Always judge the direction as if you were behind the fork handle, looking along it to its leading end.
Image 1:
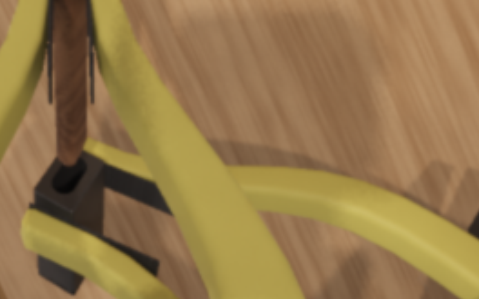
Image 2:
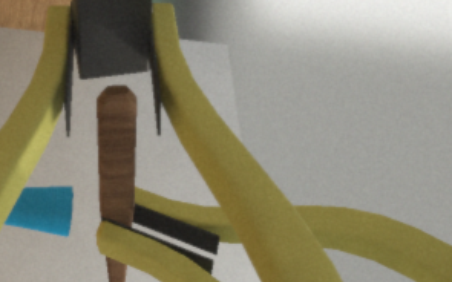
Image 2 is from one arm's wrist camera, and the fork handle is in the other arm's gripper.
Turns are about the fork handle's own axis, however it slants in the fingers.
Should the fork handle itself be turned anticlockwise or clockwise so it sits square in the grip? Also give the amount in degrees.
27° anticlockwise
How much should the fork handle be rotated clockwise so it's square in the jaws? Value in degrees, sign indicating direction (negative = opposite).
-27
